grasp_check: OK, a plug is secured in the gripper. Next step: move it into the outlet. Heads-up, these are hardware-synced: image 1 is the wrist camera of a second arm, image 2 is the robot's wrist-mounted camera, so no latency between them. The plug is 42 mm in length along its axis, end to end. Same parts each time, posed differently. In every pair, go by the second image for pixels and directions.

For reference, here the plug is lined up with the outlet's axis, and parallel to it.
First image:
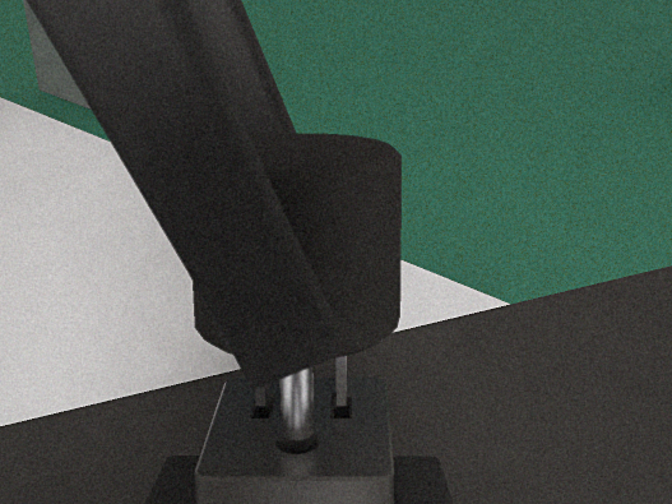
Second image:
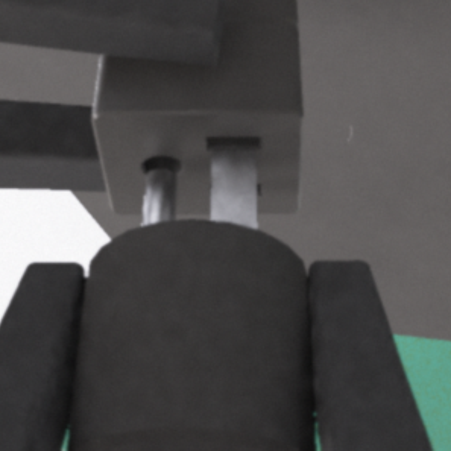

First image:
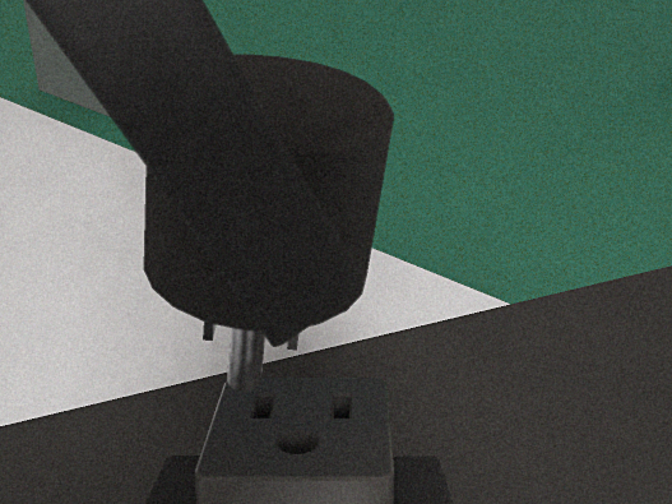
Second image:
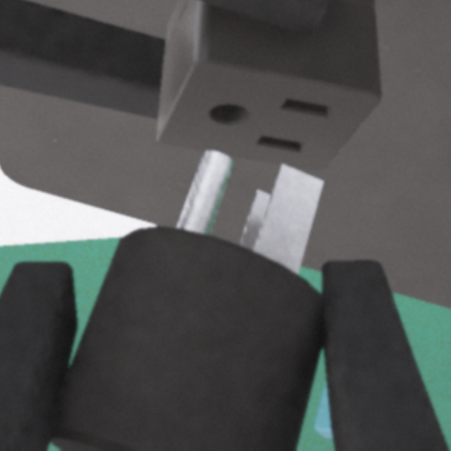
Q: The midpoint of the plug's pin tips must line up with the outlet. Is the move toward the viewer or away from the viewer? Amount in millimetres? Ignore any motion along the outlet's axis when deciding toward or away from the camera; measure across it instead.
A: 7.9 mm away
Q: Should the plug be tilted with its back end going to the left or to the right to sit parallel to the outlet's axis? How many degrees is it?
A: 16° right

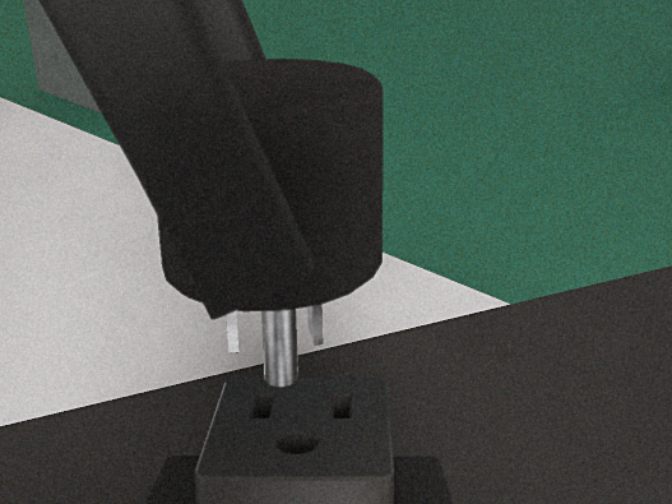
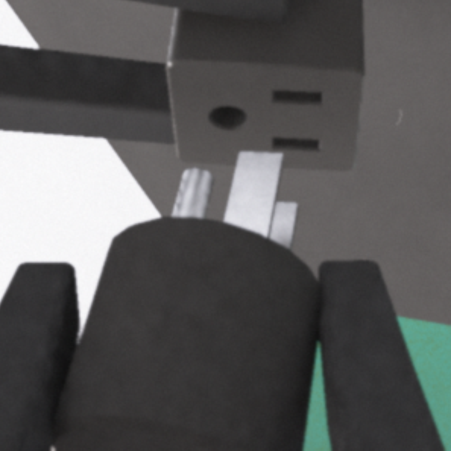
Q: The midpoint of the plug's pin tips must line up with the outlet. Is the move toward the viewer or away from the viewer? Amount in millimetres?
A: 2.7 mm away
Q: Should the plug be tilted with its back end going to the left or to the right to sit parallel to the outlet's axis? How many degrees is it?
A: 7° right

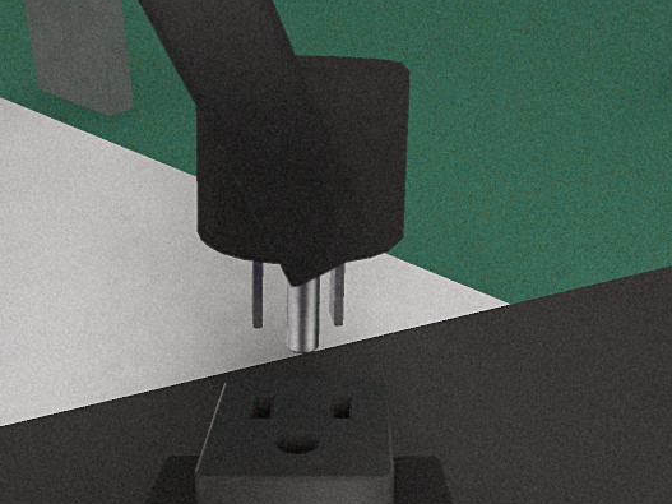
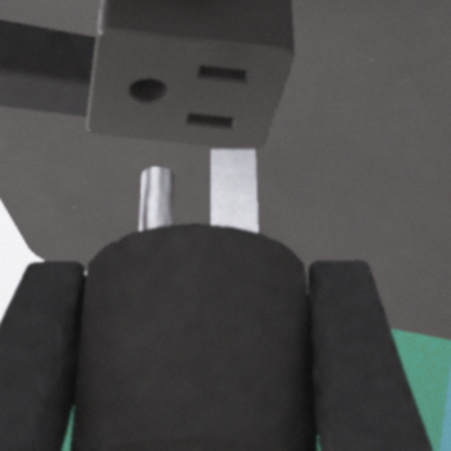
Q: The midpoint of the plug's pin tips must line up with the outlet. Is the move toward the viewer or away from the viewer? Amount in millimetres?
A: 0.2 mm toward
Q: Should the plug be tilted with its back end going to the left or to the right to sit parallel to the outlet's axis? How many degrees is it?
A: 1° left
